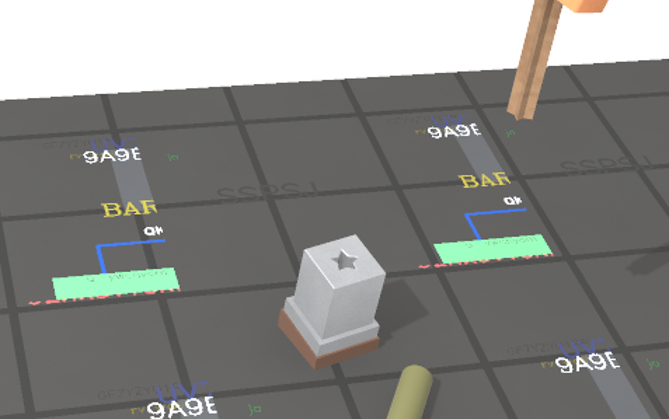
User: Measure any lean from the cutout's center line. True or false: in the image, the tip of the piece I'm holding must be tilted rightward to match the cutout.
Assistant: False

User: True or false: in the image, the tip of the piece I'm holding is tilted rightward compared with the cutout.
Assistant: True

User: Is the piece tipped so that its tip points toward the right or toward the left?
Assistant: Its tip points toward the right.

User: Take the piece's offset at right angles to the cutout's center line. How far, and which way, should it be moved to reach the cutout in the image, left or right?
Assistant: 42.5 mm left

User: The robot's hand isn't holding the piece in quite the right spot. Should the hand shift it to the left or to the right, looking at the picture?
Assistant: It should shift it to the left.

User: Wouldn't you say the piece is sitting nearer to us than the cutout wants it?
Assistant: Yes

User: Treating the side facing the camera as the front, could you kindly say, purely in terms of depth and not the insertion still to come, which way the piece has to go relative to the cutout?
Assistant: Toward the back
